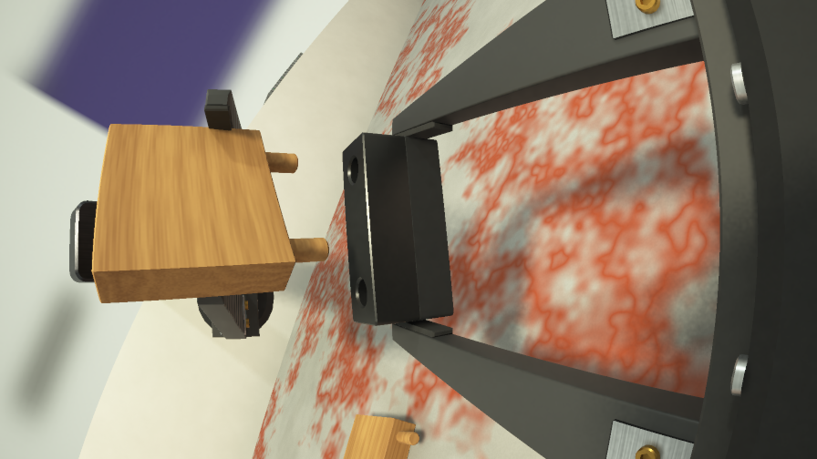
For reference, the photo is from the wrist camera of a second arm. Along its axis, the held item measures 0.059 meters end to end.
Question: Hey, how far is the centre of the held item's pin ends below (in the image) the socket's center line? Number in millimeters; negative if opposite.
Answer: -7.9

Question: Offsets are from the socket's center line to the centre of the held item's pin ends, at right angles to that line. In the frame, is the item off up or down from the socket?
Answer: up

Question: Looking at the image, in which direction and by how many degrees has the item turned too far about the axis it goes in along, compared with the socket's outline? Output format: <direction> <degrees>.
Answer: counterclockwise 32

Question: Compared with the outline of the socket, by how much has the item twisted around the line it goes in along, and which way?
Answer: Anticlockwise, 32°.

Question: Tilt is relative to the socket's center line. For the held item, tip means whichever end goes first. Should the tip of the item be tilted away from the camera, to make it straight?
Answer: No

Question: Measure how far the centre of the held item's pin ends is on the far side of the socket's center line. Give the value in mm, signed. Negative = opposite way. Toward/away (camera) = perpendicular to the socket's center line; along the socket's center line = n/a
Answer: +11.2

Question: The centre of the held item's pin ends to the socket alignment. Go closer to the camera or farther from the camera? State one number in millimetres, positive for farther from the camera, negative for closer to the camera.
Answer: -11.2

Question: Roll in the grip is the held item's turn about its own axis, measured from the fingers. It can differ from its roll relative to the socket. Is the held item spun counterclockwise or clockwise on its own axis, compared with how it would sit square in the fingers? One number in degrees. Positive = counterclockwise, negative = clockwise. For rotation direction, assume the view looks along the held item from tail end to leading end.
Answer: +32

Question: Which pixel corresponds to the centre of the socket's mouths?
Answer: (356, 230)

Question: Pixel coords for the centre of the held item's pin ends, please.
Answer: (308, 202)

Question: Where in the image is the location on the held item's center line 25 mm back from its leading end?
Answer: (224, 202)

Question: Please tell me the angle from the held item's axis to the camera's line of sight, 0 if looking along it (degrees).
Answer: 68

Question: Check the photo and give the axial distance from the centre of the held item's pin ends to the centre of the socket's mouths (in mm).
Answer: 10.8

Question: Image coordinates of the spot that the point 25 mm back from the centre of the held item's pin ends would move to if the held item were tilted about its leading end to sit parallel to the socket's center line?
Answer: (223, 202)

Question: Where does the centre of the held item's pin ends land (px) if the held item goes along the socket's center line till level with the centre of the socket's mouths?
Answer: (343, 203)
